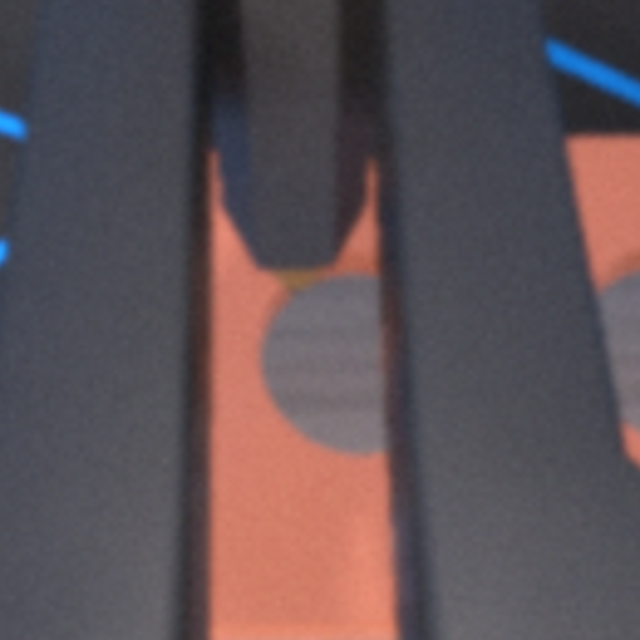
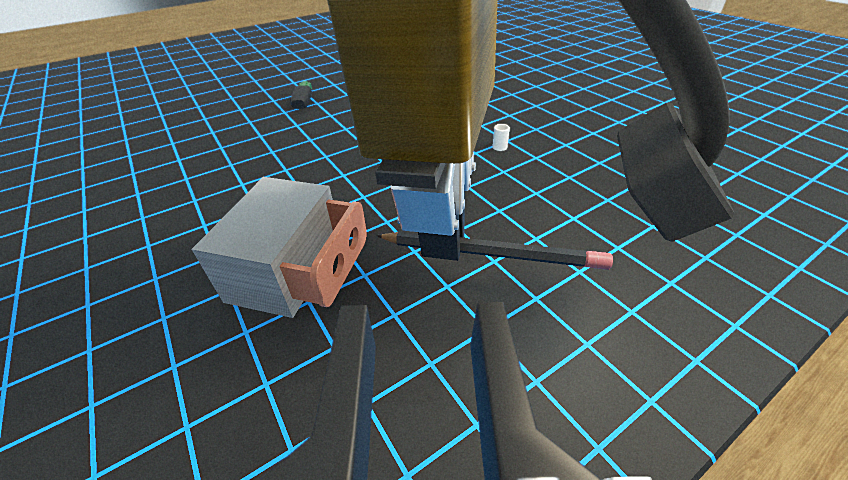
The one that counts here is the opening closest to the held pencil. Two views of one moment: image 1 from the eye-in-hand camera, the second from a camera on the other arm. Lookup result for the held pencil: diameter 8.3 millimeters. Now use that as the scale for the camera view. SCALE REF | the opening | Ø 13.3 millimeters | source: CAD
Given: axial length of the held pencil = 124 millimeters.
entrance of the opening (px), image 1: x=358, y=350
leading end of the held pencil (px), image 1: x=296, y=289
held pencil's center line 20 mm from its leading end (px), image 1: x=293, y=153
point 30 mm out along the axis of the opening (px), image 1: x=374, y=135
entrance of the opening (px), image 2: x=353, y=238
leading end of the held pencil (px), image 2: x=376, y=235
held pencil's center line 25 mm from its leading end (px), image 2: x=419, y=240
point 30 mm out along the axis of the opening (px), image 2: x=404, y=247
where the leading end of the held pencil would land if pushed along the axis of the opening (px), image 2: x=356, y=232
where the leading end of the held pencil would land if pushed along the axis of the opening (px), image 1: x=295, y=368
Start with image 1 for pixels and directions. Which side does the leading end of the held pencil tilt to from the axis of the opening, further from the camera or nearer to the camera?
further
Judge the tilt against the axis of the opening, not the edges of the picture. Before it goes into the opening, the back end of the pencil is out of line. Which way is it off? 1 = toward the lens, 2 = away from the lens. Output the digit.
1
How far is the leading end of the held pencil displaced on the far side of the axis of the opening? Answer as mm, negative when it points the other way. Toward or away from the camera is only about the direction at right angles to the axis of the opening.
-1.4
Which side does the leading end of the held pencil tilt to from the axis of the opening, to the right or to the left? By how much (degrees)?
1° right
